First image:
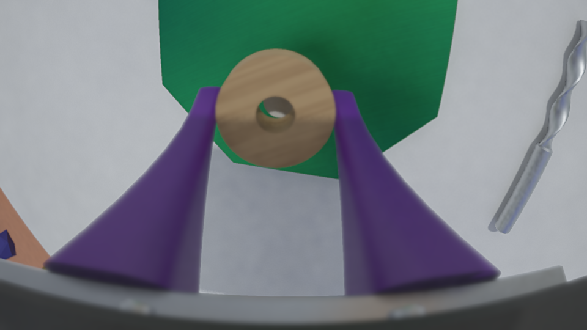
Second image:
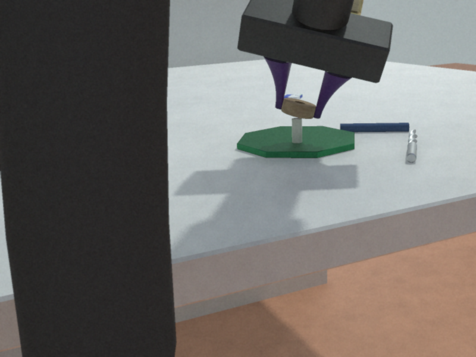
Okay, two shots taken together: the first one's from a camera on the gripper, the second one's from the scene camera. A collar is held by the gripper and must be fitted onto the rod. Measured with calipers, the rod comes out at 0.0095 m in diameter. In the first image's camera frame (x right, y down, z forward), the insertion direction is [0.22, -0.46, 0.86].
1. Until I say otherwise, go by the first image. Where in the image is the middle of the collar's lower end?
[275, 101]
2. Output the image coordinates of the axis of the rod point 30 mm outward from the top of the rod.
[242, 143]
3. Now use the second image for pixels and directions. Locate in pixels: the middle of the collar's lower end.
[297, 114]
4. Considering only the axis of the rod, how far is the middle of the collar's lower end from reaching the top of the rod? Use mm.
4 mm
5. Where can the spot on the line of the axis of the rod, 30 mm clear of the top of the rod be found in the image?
[296, 86]
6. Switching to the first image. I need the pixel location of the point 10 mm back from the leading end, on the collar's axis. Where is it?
[275, 113]
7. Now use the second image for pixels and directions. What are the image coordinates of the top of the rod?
[296, 118]
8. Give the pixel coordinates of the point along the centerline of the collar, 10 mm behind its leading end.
[299, 103]
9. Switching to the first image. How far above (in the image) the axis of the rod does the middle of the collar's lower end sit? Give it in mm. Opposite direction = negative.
1
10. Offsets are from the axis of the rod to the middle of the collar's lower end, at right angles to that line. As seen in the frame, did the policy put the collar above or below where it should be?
Above
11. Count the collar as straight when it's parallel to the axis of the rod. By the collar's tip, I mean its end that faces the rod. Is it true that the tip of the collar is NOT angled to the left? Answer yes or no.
no
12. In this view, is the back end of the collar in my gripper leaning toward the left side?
No
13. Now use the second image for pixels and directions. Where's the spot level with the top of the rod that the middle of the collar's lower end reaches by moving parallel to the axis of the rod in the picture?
[297, 118]
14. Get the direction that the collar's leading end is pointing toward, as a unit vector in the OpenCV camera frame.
[-0.21, 0.93, 0.31]
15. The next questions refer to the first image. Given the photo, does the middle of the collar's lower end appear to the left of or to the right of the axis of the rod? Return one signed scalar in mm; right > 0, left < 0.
0
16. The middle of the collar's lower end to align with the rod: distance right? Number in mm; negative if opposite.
0
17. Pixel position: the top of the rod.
[278, 102]
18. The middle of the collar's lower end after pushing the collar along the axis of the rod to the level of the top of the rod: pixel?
[279, 97]
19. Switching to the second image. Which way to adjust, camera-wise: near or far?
Near.
